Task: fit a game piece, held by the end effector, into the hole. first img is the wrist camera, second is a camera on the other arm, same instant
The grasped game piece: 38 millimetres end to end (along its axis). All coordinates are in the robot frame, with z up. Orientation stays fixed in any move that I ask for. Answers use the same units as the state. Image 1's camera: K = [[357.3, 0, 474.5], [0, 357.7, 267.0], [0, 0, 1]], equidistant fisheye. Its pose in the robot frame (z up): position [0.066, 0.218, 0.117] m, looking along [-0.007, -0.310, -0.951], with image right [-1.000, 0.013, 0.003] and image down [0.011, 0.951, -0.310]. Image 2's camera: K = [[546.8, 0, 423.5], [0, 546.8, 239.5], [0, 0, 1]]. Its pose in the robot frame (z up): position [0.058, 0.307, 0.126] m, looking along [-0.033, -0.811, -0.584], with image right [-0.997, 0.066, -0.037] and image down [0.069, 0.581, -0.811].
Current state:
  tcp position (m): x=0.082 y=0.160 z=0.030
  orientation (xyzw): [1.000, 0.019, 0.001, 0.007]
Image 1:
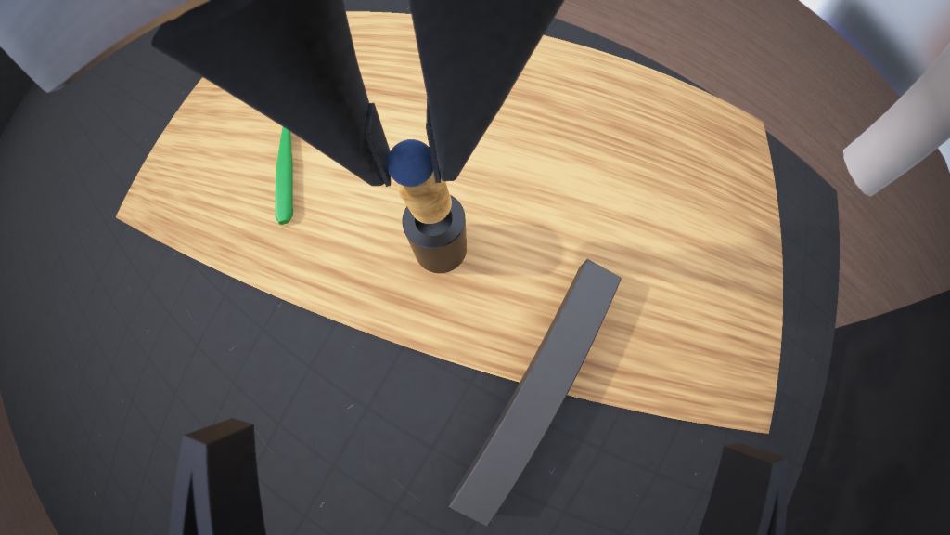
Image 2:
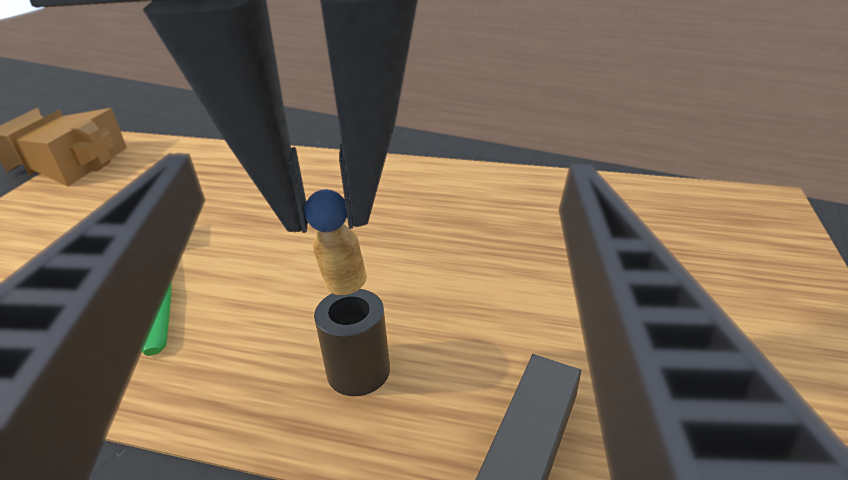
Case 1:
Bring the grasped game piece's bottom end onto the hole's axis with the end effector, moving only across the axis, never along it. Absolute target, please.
x=0.083 y=0.157 z=0.030
